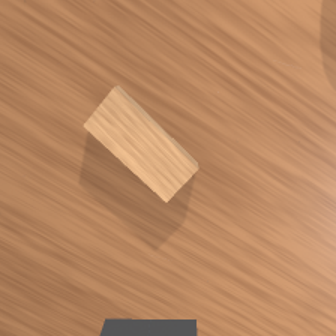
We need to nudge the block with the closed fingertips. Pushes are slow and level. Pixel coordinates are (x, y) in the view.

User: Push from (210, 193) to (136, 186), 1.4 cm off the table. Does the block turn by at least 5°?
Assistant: Yes
